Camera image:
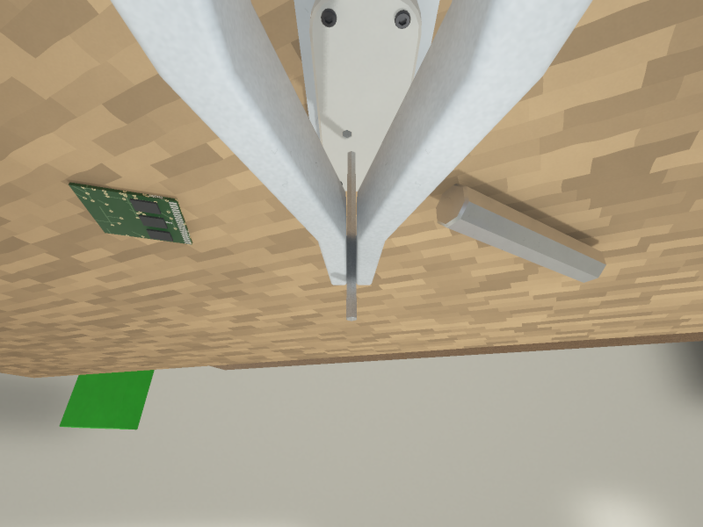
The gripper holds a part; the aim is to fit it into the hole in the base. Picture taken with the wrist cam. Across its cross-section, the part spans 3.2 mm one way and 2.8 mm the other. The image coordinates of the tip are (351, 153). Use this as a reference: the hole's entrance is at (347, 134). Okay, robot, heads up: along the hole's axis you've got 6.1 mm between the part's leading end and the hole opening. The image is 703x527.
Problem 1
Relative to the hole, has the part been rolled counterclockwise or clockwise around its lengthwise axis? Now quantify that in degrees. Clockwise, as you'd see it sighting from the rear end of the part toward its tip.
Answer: Unclear from this view: probably between 28 degrees clockwise and 5 degrees counterclockwise. I'd look again from closer, or from another side.

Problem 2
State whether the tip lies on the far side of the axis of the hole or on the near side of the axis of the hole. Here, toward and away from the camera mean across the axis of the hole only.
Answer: Far side

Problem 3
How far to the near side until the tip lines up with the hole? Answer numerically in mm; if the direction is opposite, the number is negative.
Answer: 3

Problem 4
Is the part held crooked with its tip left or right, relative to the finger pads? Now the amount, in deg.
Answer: 0 degrees

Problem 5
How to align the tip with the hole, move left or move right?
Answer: Left

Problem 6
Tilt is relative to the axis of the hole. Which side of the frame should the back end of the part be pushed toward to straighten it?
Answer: Left

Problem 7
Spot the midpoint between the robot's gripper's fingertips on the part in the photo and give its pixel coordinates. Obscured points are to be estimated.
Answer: (351, 261)

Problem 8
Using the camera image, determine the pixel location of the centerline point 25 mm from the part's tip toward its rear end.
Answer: (351, 213)

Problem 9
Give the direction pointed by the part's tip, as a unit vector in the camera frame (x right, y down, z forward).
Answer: [0.00, -0.89, 0.46]

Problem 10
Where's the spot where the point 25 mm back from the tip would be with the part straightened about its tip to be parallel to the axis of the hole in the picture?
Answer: (348, 213)

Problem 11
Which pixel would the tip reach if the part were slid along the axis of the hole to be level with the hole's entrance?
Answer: (352, 141)
